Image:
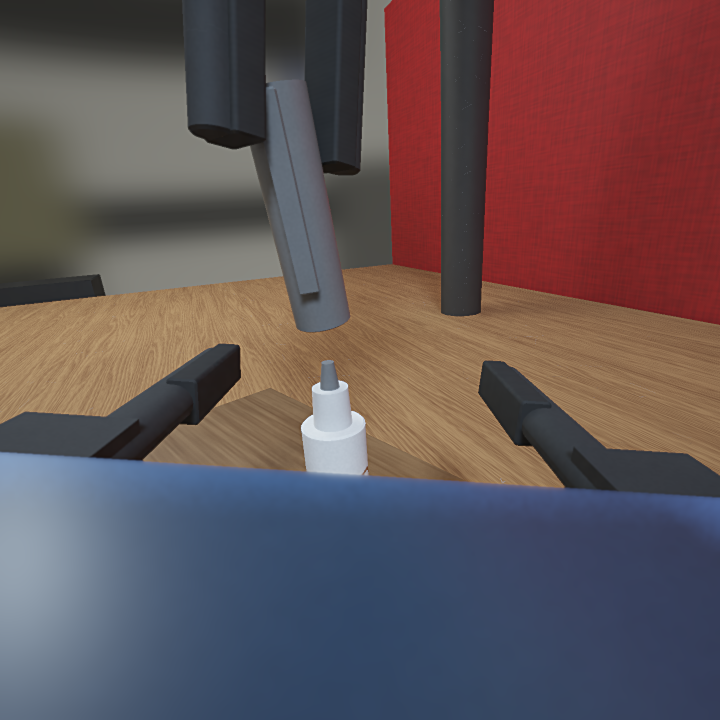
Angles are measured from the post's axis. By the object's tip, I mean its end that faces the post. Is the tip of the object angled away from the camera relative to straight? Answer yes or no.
yes
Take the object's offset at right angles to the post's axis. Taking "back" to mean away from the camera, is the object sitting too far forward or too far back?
too far back
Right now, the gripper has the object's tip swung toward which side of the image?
Right
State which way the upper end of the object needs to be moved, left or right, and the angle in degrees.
Right, 7 degrees
